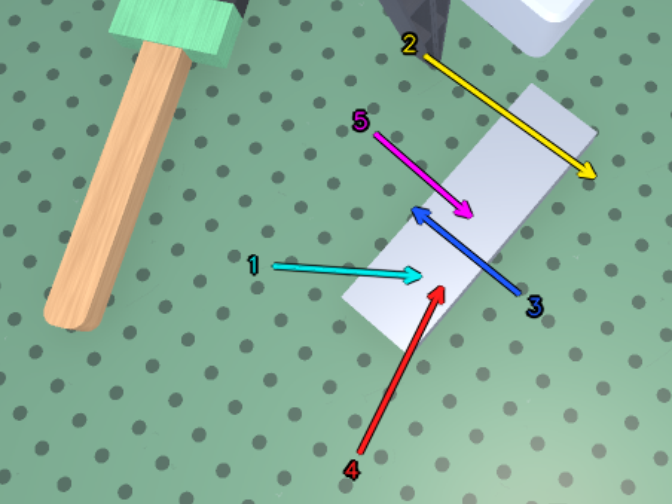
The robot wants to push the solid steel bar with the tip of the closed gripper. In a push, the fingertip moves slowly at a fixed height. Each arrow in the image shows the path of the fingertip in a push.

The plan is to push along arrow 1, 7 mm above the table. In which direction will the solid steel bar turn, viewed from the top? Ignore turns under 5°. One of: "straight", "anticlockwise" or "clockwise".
anticlockwise
